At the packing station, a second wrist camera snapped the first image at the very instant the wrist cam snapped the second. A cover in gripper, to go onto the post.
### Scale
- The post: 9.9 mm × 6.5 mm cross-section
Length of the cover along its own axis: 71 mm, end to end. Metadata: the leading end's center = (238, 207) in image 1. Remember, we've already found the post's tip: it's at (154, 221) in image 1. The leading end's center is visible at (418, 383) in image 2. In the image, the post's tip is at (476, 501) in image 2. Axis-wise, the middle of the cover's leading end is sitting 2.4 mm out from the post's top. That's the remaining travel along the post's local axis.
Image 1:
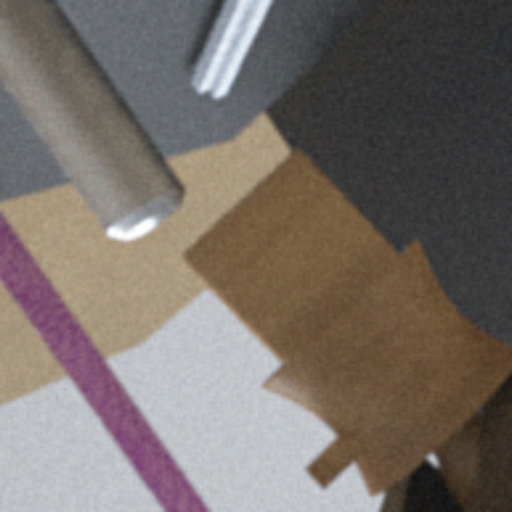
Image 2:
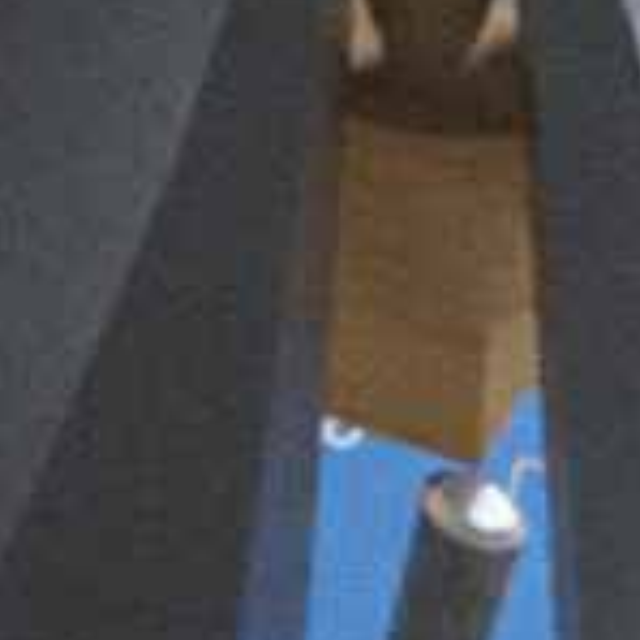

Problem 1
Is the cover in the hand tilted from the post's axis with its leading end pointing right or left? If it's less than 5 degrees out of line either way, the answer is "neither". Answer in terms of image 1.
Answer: Left
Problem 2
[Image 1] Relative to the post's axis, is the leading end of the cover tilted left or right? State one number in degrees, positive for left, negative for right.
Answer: 10
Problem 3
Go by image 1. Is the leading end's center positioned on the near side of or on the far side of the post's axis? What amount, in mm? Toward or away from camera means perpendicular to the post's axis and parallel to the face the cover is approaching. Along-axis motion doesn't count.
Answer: Far side, 6.9 mm
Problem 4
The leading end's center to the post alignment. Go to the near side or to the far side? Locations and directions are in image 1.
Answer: Near side
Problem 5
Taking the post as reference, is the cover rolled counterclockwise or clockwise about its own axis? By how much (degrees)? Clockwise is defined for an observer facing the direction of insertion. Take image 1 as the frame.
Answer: Counterclockwise, 6 degrees
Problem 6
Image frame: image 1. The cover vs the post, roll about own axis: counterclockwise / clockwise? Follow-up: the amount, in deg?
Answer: Counterclockwise, 6 degrees
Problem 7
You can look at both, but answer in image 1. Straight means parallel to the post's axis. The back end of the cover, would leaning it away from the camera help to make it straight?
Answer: No
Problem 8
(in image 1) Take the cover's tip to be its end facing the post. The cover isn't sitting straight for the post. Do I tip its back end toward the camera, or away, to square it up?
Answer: Toward
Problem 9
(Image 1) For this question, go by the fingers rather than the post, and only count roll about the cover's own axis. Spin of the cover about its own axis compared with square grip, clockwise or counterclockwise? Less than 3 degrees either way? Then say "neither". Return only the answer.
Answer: Clockwise
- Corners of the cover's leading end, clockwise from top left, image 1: (179, 255), (298, 145), (291, 165), (183, 265)
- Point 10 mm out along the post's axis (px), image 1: (206, 297)
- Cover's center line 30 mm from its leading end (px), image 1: (416, 392)
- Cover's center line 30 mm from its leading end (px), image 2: (425, 110)
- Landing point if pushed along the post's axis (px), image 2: (414, 398)
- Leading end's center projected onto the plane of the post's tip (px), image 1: (227, 190)
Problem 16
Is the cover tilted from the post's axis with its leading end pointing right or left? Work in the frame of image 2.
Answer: Right
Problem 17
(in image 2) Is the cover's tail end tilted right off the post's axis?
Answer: No
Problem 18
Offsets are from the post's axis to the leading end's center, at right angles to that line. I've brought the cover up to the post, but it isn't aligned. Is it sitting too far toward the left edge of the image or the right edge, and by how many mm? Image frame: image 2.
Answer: The left edge, 7.4 mm
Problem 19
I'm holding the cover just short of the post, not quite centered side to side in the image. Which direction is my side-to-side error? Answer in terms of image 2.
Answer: Leftward.
